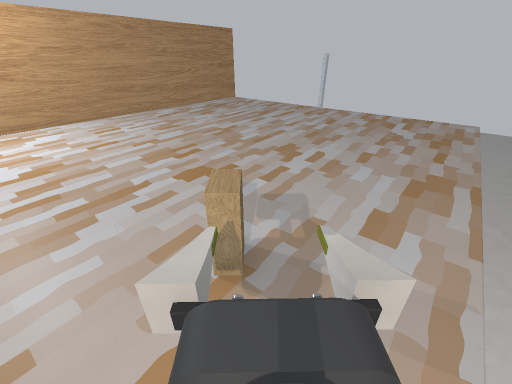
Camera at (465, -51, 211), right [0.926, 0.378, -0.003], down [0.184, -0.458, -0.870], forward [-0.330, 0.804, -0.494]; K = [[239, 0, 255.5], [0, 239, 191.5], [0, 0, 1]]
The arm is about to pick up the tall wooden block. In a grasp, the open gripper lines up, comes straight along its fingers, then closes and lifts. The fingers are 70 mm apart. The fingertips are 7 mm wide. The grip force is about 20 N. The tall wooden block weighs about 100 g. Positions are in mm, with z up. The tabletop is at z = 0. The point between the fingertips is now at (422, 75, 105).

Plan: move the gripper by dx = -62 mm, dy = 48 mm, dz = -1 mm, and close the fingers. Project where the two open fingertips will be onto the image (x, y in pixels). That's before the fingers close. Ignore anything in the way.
(186, 185) and (260, 184)

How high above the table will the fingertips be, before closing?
104 mm

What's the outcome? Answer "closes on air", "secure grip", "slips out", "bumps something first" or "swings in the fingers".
secure grip

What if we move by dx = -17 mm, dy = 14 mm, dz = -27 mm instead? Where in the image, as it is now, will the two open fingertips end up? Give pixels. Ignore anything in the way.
(211, 241) and (295, 240)

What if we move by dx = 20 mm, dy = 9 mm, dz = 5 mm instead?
(249, 223) and (350, 222)
